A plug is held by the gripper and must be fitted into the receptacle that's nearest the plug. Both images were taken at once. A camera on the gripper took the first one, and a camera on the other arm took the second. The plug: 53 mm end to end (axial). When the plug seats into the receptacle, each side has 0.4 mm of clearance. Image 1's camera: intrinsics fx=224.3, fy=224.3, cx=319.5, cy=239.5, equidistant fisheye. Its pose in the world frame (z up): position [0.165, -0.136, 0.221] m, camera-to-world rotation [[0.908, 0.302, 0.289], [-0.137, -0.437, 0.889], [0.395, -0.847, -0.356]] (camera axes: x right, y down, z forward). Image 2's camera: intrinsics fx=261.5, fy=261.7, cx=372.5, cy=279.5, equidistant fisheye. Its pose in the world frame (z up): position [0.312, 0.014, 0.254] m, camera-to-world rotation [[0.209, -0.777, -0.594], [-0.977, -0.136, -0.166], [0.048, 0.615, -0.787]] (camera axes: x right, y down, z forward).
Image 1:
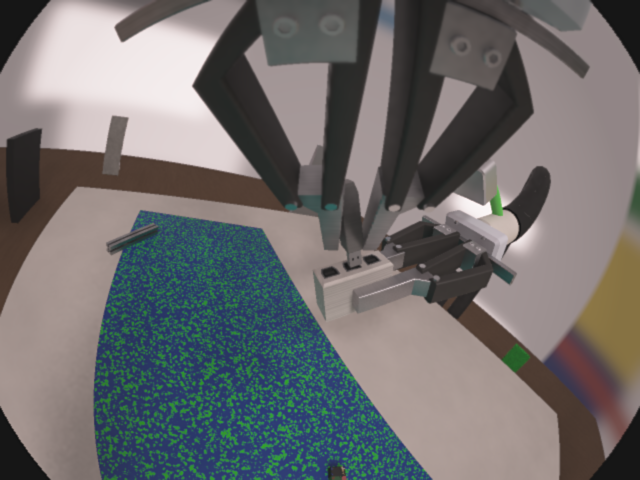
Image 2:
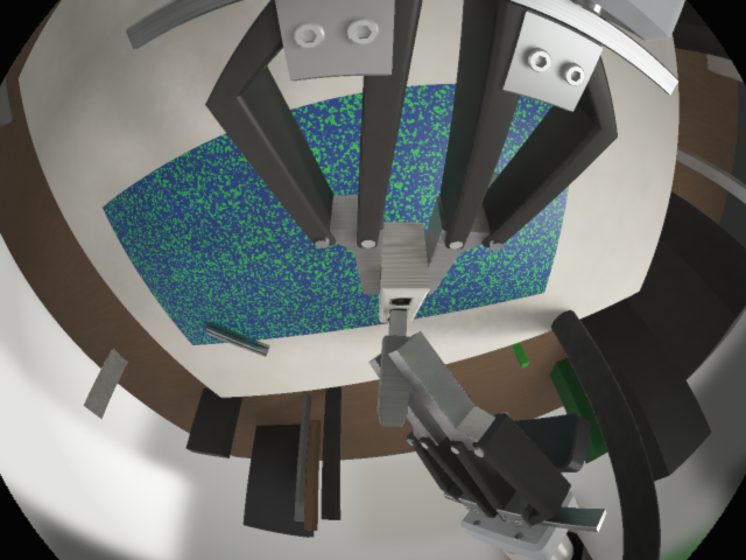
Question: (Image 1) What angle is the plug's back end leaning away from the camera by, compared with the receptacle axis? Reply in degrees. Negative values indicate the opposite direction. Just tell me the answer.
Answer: 2
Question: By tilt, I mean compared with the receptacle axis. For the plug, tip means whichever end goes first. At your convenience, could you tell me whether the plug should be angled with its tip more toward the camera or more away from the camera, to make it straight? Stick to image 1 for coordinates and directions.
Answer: Away
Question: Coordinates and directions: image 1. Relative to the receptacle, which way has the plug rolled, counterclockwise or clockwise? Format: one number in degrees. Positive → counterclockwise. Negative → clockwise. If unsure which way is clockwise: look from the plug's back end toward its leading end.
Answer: -4
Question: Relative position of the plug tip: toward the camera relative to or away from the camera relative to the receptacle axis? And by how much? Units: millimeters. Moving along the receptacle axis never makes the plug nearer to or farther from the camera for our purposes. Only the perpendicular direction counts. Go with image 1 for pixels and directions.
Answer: 1.1 mm away
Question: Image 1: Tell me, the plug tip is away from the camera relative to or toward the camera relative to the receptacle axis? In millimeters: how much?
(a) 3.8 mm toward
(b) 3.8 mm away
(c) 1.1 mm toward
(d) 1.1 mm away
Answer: d
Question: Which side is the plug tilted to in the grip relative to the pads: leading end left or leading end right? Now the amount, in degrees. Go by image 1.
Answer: 9° right
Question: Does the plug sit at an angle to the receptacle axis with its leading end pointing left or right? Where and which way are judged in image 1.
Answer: right
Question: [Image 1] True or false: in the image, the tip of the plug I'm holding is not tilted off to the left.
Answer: True
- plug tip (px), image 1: (354, 263)
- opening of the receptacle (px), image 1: (351, 265)
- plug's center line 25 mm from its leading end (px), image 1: (349, 227)
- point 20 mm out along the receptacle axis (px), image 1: (351, 238)
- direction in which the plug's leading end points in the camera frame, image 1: [0.17, 0.87, 0.46]
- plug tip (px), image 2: (398, 312)
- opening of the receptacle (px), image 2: (398, 311)
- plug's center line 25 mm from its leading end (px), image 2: (395, 365)
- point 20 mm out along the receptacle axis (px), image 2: (399, 352)
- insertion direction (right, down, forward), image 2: [0.00, -0.92, 0.40]
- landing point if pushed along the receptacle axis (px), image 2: (398, 310)
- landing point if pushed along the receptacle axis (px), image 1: (354, 264)
